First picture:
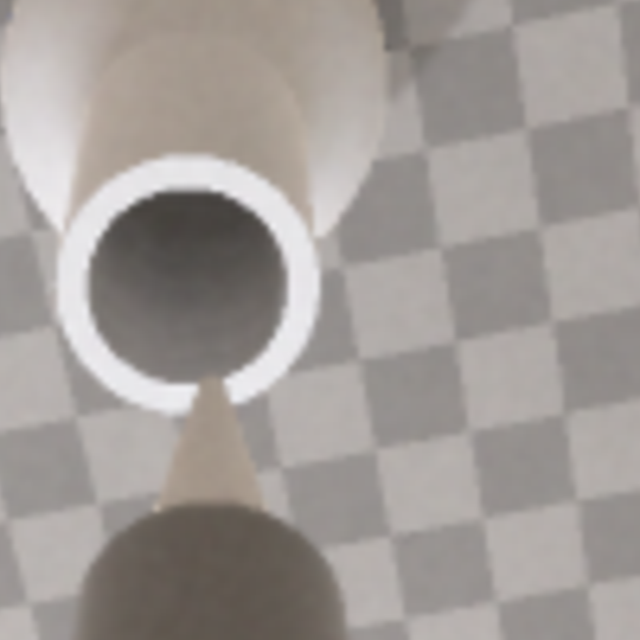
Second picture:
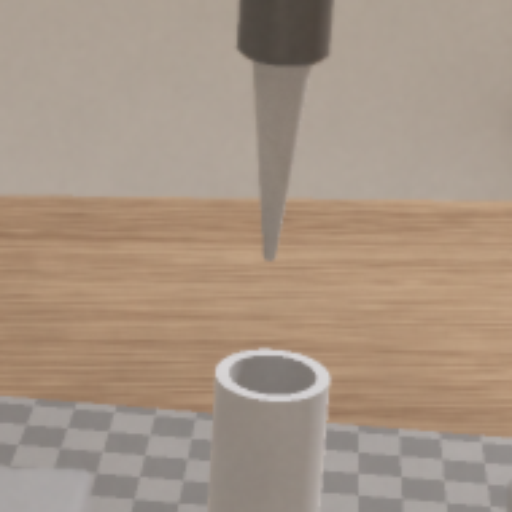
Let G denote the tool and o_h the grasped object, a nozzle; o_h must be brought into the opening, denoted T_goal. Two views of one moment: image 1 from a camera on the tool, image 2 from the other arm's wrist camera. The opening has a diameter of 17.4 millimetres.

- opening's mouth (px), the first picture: (187, 288)
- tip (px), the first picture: (211, 389)
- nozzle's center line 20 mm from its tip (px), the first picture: (210, 492)
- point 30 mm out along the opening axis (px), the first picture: (183, 419)
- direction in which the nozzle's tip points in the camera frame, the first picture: [0.03, -0.54, 0.84]
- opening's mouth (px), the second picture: (272, 374)
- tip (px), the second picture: (269, 258)
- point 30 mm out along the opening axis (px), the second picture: (282, 232)
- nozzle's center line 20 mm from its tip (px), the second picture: (275, 160)
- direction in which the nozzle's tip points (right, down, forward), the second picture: [-0.06, 0.96, 0.28]
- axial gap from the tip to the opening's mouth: 24.3 mm
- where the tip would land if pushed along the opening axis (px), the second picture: (261, 373)
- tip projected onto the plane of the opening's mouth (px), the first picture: (212, 286)
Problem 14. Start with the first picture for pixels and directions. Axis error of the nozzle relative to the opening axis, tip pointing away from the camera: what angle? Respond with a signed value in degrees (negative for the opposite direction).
0.0
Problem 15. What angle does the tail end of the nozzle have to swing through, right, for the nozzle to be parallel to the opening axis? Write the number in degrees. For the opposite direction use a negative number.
0.0
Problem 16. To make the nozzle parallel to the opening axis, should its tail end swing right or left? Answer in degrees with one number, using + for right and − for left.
0.0
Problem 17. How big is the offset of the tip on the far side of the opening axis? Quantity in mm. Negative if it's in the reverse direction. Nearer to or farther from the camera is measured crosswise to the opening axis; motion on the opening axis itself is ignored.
-0.2
